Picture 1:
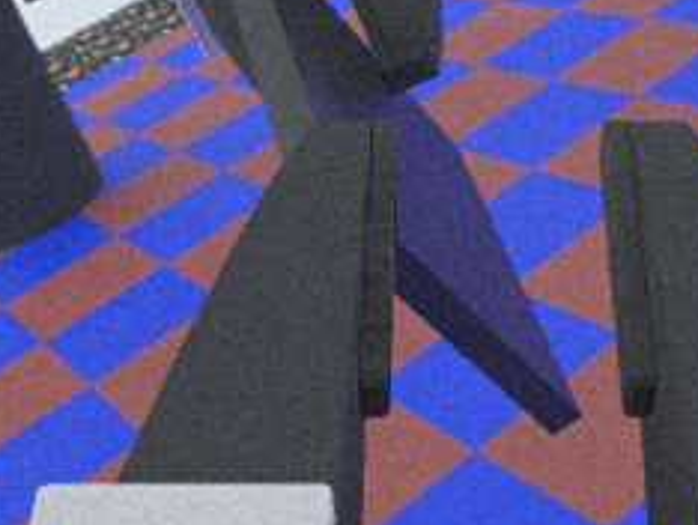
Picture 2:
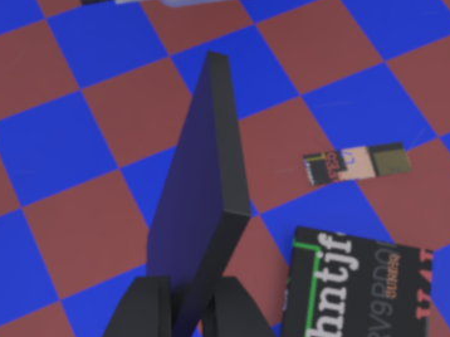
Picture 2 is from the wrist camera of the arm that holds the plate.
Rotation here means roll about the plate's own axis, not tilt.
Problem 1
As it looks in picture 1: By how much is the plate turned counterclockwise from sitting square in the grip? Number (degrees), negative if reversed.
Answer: 14
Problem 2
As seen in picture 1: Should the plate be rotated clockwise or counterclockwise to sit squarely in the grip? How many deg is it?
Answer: 14° clockwise
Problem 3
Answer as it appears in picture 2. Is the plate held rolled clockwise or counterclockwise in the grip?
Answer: Clockwise
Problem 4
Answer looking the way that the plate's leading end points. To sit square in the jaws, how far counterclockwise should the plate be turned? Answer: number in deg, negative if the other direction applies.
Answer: 14
